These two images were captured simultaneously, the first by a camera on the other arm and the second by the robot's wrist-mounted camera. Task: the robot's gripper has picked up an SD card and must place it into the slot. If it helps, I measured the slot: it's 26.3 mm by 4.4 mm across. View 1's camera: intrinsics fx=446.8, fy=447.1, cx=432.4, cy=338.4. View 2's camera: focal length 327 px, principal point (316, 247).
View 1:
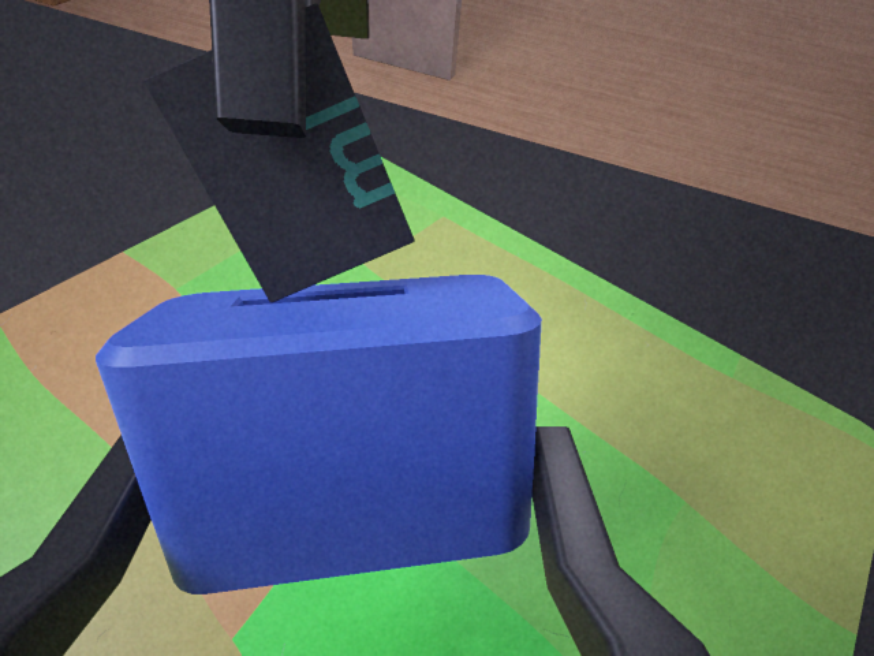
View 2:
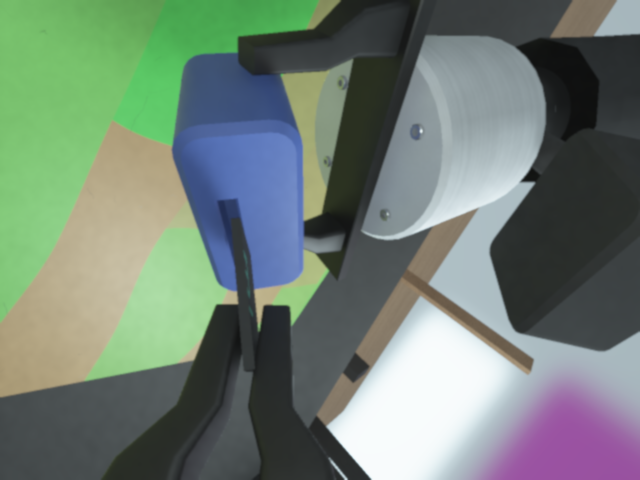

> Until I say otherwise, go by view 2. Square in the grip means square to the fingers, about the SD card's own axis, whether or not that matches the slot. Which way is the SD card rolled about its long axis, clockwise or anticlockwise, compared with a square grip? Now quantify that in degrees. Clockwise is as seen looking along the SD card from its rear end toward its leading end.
5° clockwise
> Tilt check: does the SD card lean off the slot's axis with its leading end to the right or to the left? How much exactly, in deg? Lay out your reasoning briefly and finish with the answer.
Leading end at (241, 238)
20 mm back along its center line: (249, 317)
If it were straight, that would be at (247, 306)
The difference has a component of 1.7 px to the right
At about 4.58 px/mm, that's 1.7 / 4.58 = 0.4 mm
Its rear end leans asin(0.4 / 20) = 1° that way, so its leading end points to the left
Answer: 1° left
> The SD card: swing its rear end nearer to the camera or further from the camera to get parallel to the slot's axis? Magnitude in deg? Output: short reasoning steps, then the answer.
If it were straight, the SD card would be seen about 47° from end-on
It's seen about 67° from end-on
Its rear end leans 67 - 47 = 20° further from the camera, so its leading end points nearer to the camera
Answer: 20° nearer
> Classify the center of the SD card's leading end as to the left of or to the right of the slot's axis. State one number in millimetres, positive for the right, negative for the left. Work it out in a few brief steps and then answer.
Leading end at (241, 238), slot at (235, 238)
Gap along the axis ≈ 4.1 mm
Pushed straight in, it lands at (241, 227)
Its miss has a component of 6.6 px to the right
Scale that way ≈ 3.87 px/mm
Offset = 6.6 / 3.87 = 1.7 mm
Answer: 1.7
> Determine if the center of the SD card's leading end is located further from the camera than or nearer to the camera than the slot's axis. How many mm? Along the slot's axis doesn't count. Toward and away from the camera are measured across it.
4.0 mm nearer
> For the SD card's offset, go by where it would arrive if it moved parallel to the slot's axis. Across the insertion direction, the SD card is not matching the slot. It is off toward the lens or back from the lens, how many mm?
Toward the lens, 4.0 mm.
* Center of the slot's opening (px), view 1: (322, 295)
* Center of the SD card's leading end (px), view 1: (343, 271)
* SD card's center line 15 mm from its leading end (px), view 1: (296, 175)
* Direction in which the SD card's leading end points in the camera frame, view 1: [0.37, 0.85, 0.37]
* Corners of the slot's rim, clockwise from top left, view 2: (216, 202), (235, 200), (249, 266), (234, 268)
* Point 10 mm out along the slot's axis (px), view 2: (237, 267)
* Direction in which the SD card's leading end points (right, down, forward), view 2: [-0.17, -0.92, 0.34]
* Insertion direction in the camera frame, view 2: [-0.20, -0.75, 0.63]
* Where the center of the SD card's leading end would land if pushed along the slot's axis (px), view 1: (346, 297)
